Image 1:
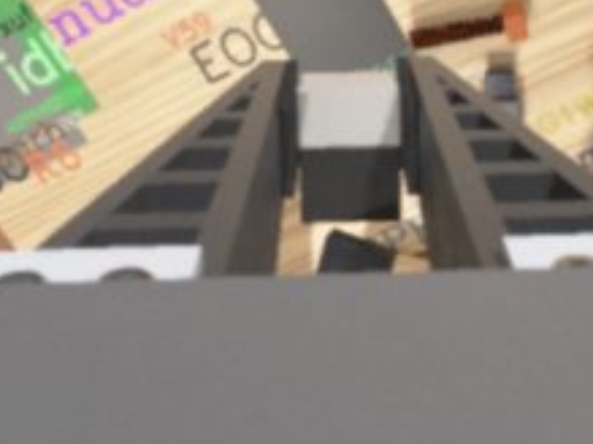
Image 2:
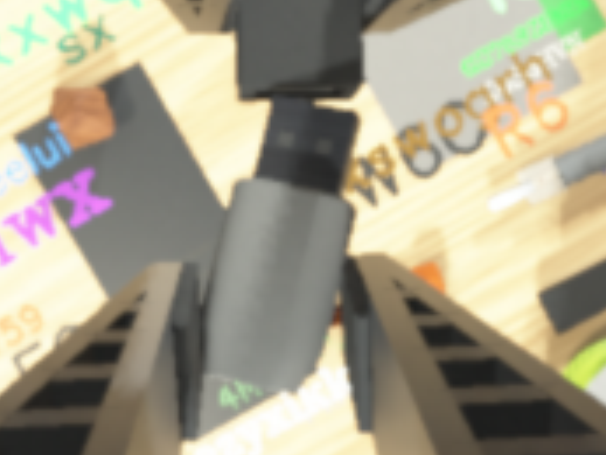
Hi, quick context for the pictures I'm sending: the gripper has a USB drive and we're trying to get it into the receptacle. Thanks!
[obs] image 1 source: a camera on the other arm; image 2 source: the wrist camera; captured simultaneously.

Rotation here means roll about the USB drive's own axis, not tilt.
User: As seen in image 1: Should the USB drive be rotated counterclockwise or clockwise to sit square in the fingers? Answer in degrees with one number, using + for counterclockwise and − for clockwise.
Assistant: 12.2
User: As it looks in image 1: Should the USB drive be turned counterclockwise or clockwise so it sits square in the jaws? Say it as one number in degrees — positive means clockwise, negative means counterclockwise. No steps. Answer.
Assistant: -12.2
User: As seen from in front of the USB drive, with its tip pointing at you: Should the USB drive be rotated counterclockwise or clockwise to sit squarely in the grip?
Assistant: Counterclockwise
